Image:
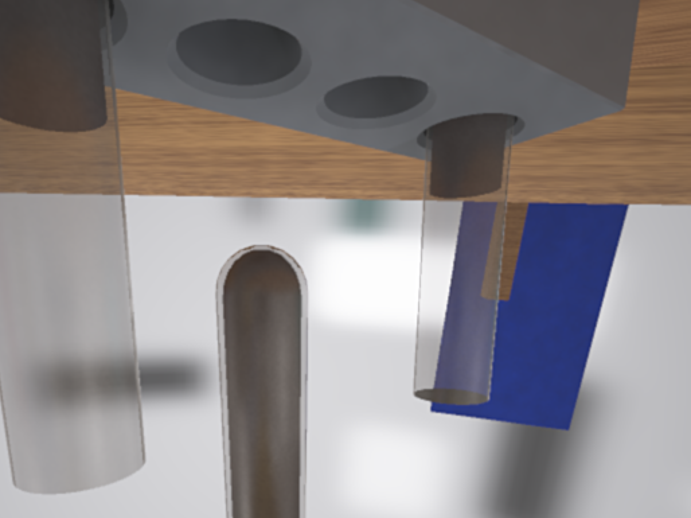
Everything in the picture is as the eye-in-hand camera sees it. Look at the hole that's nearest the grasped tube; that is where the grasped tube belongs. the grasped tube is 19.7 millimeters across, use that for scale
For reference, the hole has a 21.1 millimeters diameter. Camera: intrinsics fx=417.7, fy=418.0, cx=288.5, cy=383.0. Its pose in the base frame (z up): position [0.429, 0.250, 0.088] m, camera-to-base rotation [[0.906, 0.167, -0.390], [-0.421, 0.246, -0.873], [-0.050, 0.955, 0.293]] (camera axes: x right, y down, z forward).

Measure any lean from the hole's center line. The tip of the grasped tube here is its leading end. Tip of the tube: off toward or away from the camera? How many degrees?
Toward, 5°
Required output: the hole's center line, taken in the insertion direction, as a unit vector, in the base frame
[-0.09, -0.06, -0.99]
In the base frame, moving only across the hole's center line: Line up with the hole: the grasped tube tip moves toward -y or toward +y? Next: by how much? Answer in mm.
+y, 9.0 mm
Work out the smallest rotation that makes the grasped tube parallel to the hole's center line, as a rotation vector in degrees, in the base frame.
[-4, 3, 0]
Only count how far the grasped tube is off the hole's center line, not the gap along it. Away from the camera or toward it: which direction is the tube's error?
Away from the camera.
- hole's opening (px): [240, 65]
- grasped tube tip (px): [261, 245]
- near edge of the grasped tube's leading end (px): [261, 245]
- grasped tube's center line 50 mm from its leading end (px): [265, 465]
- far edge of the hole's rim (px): [242, 94]
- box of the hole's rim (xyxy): [176, 26, 301, 94]
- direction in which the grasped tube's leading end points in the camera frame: [0.00, -0.96, -0.28]
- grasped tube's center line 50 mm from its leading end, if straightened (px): [266, 473]
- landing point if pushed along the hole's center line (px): [258, 90]
